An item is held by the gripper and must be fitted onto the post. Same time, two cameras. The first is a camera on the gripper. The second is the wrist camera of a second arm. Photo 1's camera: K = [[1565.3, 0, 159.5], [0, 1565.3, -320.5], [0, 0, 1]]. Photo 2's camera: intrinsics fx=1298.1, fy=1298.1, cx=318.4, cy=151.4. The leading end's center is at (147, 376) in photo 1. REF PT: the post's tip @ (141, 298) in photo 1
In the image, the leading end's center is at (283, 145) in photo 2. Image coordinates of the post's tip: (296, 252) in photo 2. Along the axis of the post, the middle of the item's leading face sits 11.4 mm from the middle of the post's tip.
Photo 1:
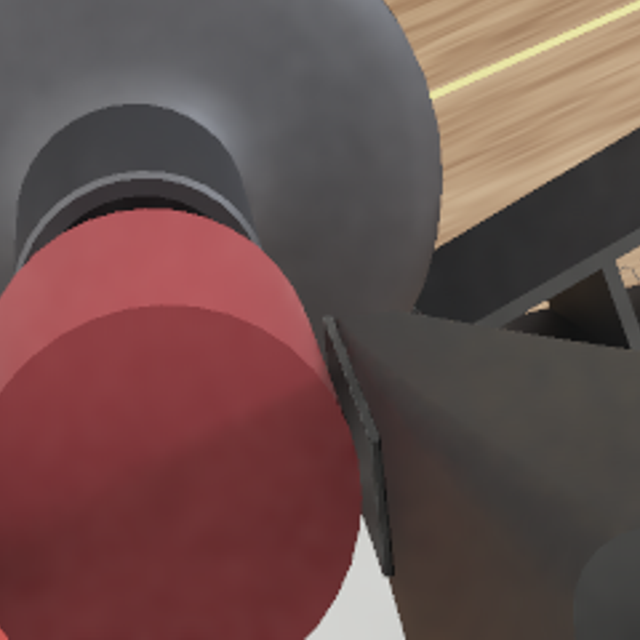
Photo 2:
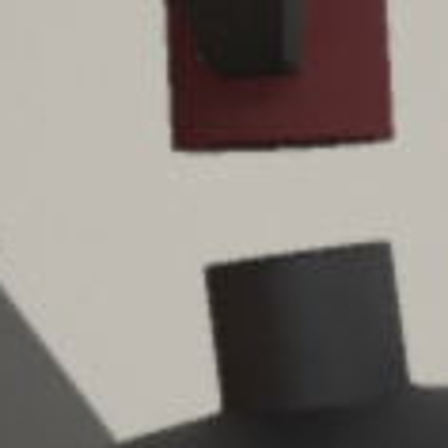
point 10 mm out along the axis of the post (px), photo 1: (149, 366)
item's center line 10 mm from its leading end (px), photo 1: (156, 446)
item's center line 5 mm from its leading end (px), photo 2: (280, 99)
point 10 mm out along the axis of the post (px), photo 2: (284, 158)
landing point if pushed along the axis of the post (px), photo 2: (297, 252)
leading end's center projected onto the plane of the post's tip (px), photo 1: (139, 298)
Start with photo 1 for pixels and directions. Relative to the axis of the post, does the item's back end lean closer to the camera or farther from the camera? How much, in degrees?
4.9° closer
